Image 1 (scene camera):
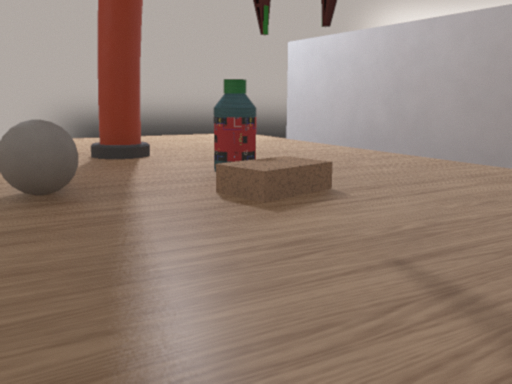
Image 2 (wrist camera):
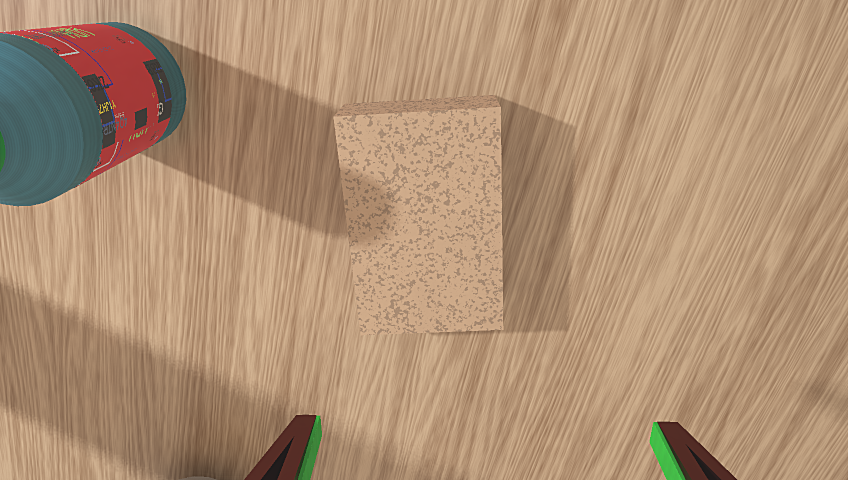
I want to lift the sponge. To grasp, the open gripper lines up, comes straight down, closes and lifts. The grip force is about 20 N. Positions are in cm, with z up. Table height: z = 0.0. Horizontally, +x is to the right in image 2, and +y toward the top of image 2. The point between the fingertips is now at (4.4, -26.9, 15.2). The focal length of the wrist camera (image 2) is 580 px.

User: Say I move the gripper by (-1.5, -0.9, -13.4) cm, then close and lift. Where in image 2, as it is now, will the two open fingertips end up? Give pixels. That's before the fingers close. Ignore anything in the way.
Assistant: (347, 232) and (512, 234)

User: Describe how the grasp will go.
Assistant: It's held firmly, and lifts cleanly.

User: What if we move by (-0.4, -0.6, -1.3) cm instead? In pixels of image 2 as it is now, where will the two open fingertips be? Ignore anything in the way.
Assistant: (317, 409) and (613, 415)

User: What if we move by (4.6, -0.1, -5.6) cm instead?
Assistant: (503, 307) and (742, 311)

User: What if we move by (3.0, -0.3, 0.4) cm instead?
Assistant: (454, 450) and (793, 458)

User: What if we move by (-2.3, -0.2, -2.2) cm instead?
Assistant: (249, 371) and (530, 376)

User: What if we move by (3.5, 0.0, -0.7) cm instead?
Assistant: (475, 408) and (794, 414)

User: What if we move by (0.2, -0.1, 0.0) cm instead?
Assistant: (330, 429) and (658, 435)
